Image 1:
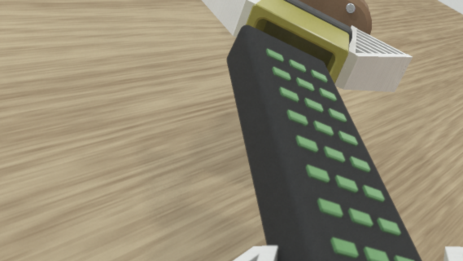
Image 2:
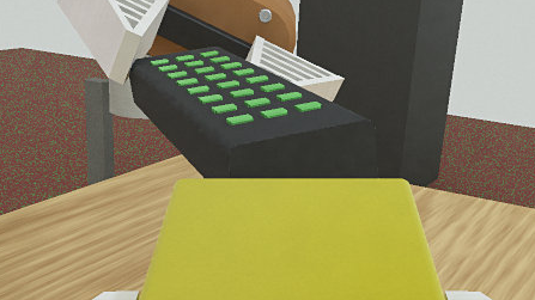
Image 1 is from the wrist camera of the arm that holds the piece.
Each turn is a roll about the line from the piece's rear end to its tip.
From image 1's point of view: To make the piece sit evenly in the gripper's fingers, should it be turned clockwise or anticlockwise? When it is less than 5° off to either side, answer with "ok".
Anticlockwise
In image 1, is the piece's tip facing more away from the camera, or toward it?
Away
